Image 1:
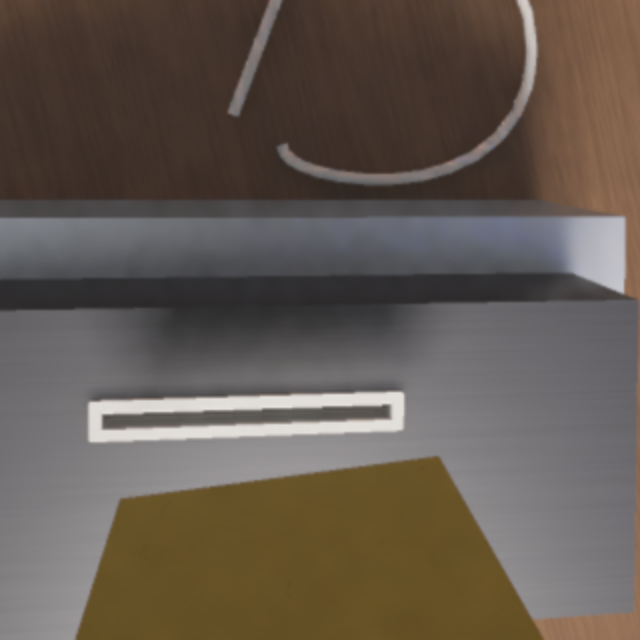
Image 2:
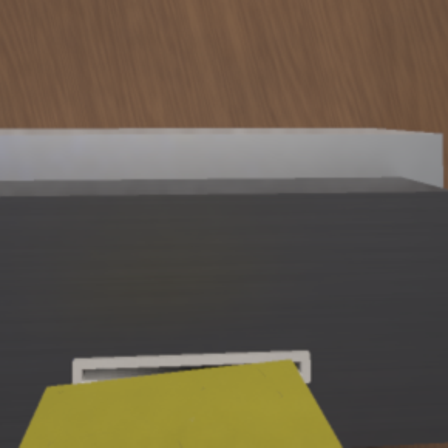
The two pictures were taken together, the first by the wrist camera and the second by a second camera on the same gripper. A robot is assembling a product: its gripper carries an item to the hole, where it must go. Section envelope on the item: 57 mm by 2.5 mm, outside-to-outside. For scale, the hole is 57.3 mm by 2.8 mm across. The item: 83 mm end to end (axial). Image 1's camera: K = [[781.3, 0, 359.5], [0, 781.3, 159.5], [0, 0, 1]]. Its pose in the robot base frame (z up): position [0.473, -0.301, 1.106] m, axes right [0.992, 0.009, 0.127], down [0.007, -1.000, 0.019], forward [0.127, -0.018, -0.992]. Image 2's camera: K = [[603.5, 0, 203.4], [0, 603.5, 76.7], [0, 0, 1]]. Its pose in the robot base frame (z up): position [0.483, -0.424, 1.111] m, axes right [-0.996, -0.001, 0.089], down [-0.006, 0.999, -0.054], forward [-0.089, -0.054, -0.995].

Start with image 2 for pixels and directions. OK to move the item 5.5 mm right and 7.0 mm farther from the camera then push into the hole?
No. Tilt the item's back end 2° farther from the camera, pivoting on its leading end. Twist it 5° clockwise, as seen from its back end. Then make that move, and push it straight in.
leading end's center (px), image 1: (284, 482)
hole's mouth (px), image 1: (250, 416)
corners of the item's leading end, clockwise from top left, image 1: (120, 498), (438, 455), (439, 468), (121, 511)
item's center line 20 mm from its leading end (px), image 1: (291, 543)
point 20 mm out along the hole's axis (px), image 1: (248, 455)
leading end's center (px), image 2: (171, 377)
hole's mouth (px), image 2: (193, 372)
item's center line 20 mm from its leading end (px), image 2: (172, 418)
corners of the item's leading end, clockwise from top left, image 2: (47, 386), (291, 358), (292, 369), (47, 398)
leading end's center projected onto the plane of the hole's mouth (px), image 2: (169, 348)
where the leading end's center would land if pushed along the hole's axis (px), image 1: (281, 445)

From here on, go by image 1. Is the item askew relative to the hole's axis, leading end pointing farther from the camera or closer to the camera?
closer
